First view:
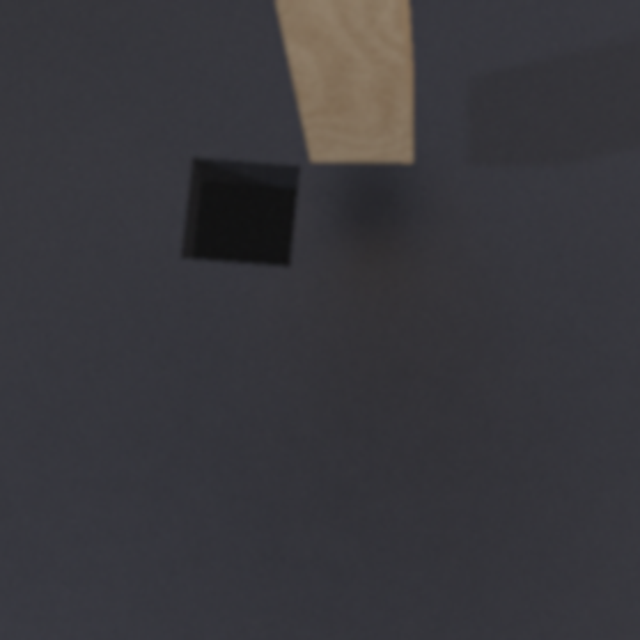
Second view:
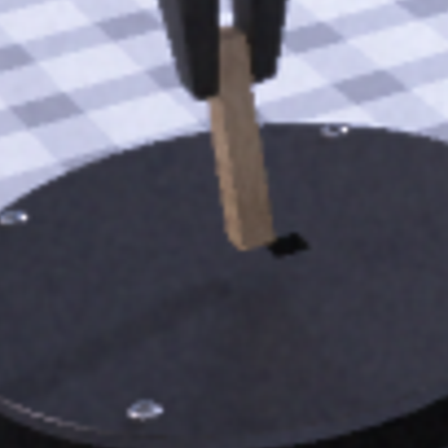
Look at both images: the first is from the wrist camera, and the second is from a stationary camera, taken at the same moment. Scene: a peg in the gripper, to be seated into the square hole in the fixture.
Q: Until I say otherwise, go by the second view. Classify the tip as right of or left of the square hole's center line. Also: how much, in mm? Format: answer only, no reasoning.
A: left, 8.7 mm
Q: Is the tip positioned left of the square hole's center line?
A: yes
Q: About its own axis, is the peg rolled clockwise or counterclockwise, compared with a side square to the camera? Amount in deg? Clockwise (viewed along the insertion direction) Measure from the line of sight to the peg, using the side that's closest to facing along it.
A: Can't tell exactly from this view: somewhere between 13° clockwise and 45° counterclockwise. A closer look or another angle would help.
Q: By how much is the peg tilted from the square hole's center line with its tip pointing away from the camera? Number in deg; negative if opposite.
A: -1
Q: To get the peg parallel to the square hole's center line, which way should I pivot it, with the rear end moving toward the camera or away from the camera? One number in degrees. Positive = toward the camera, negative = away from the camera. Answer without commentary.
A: 1
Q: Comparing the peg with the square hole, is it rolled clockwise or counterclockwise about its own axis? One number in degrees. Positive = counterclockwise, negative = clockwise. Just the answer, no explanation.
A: 5
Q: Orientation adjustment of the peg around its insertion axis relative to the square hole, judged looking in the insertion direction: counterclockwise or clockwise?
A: clockwise
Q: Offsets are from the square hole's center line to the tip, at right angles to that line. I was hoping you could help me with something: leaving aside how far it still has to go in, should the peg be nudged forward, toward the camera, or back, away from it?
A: back
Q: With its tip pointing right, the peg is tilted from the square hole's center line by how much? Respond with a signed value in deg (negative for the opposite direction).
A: 1
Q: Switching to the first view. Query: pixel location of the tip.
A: (362, 114)
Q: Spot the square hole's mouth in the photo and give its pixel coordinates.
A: (241, 211)
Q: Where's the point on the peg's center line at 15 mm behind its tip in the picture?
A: (348, 15)
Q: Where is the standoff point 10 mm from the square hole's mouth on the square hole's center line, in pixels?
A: (222, 157)
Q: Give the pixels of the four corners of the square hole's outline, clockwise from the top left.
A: (192, 157), (300, 165), (290, 267), (180, 258)
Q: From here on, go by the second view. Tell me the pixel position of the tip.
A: (251, 239)
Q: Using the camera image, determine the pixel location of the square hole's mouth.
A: (287, 245)
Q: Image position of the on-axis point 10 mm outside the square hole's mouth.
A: (282, 210)
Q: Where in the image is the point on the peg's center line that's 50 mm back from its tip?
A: (224, 55)
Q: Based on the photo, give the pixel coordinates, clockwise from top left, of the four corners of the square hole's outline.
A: (261, 242), (297, 231), (312, 248), (276, 258)
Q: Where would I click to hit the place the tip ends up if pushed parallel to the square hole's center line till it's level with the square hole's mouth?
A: (255, 267)
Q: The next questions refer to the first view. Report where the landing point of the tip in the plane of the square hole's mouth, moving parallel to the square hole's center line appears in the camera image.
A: (368, 159)
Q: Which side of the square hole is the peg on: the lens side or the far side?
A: the far side
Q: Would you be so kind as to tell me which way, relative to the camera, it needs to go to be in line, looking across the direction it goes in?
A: Toward the camera
